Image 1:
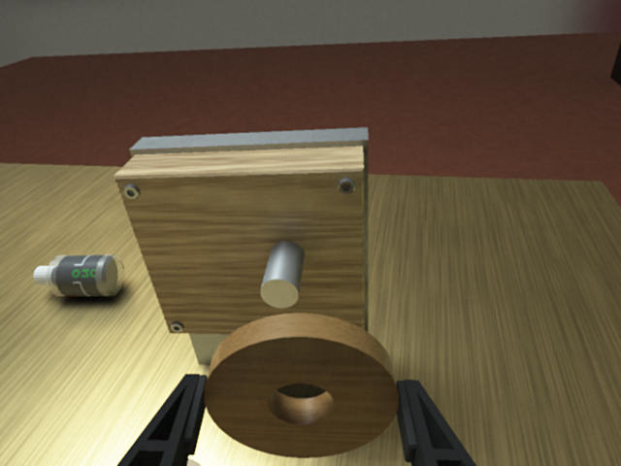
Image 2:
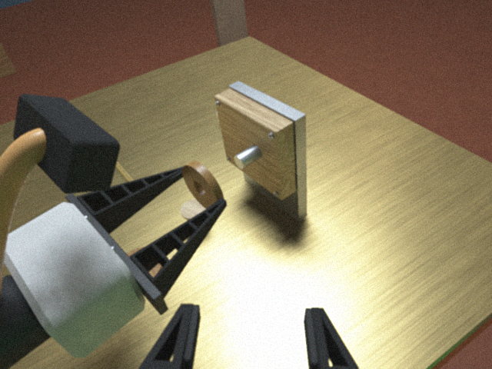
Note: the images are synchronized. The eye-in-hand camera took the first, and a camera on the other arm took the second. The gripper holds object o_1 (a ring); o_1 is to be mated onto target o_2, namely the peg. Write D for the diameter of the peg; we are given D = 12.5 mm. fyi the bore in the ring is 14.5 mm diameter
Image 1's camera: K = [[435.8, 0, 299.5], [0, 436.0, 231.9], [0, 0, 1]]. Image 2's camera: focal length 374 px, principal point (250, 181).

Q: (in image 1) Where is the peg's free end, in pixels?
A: (279, 293)
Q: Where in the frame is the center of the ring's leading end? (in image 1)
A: (301, 379)
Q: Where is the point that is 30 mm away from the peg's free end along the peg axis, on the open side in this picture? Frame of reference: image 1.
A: (263, 369)
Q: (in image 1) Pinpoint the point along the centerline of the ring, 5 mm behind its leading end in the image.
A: (301, 397)
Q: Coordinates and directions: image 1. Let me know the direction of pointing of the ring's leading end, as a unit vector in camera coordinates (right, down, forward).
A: [0.02, -0.55, 0.83]
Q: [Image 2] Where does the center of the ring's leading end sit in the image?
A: (206, 184)
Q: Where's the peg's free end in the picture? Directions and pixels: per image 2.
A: (238, 162)
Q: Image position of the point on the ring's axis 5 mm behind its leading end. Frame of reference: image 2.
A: (201, 187)
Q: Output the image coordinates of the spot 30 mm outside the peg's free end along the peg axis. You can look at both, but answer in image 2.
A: (210, 179)
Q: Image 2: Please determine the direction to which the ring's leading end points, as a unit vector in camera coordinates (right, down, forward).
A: [0.71, -0.53, 0.46]
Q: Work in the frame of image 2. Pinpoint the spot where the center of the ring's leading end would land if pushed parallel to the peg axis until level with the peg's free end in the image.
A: (246, 159)
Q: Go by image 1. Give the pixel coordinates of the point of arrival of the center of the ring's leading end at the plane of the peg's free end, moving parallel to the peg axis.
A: (314, 270)
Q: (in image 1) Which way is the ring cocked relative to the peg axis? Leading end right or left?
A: left
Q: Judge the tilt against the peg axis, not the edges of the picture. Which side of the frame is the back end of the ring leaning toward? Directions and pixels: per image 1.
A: Right
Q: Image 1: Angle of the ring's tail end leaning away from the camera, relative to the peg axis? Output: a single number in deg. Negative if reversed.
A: -1
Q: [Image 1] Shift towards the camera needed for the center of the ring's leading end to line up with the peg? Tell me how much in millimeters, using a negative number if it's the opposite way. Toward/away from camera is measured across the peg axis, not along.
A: -12.2
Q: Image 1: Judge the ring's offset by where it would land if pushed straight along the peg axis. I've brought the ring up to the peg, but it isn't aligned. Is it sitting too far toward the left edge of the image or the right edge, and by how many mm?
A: The right edge, 9.7 mm
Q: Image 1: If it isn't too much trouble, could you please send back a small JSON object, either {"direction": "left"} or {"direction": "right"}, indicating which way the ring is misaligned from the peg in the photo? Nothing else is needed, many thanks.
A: {"direction": "right"}
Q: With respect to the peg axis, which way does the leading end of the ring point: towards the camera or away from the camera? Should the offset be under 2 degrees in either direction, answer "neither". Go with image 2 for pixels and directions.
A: away
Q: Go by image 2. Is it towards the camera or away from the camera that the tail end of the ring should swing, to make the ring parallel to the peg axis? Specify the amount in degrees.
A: away, 4 degrees
